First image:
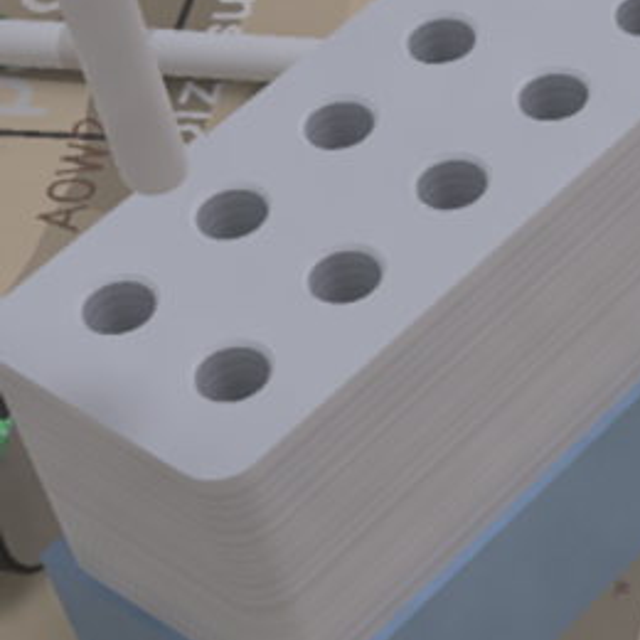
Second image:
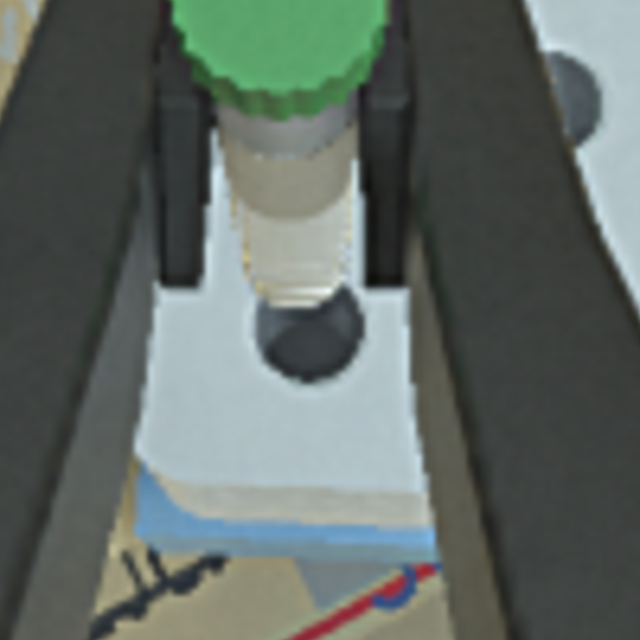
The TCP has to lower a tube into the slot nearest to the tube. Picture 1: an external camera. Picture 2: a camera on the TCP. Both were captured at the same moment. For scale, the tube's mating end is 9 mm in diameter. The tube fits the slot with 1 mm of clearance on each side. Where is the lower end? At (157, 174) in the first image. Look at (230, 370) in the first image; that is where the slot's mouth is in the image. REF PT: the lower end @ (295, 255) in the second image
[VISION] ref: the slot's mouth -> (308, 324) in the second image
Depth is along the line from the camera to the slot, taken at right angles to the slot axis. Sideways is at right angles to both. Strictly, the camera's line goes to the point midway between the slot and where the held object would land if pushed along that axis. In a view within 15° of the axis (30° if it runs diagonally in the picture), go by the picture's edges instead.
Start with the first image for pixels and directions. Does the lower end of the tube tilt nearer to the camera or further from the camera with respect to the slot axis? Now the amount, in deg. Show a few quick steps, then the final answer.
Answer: If it were straight, the tube would be seen about 49° from end-on
It's seen about 49° from end-on
Its top leans 49 - 49 = 0°
Answer: 0°

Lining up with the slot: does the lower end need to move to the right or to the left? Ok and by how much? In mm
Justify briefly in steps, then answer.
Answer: Lower end at (157, 174), slot at (230, 370)
Gap along the axis ≈ 38.7 mm
Pushed straight in, it lands at (227, 374)
Its miss has a component of 4.9 px to the left
Scale that way ≈ 7.14 px/mm
Offset = 4.9 / 7.14 = 0.7 mm
Answer: right, 0.7 mm
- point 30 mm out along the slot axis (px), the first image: (178, 218)
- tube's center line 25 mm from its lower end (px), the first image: (105, 25)
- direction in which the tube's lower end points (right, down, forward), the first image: [0.04, 0.60, 0.80]
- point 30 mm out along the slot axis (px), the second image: (306, 272)
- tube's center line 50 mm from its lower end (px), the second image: (286, 113)
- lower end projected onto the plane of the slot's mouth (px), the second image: (300, 325)

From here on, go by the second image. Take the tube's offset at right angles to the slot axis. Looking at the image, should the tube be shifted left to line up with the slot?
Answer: No

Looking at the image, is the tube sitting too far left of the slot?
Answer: Yes
